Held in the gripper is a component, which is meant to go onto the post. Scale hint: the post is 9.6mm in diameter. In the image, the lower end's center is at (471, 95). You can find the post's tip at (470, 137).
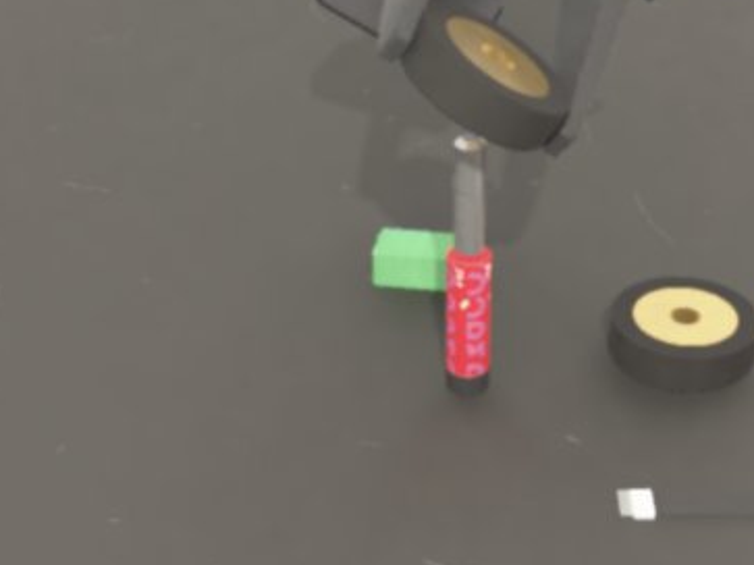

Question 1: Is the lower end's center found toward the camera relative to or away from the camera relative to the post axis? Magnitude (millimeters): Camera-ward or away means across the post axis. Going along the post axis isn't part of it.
Toward, 4 mm
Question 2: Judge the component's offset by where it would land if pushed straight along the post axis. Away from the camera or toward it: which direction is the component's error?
Toward the camera.
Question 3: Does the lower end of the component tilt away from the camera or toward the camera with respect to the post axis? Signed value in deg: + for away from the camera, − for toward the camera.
0
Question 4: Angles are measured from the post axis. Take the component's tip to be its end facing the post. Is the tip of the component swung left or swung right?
It's swung left.
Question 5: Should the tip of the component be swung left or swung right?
It should be swung right.
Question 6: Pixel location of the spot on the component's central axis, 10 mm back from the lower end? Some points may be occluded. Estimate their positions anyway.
(489, 68)
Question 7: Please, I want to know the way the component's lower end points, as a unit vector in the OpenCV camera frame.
[-0.55, 0.71, 0.43]
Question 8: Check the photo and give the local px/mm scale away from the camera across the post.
1.5
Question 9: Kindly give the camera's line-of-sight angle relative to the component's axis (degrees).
70°
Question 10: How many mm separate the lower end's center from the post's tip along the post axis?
16 mm
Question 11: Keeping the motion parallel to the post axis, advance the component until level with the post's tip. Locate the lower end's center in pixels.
(470, 144)
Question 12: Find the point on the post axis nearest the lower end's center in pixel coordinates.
(470, 88)
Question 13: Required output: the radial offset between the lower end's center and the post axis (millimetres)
4 mm
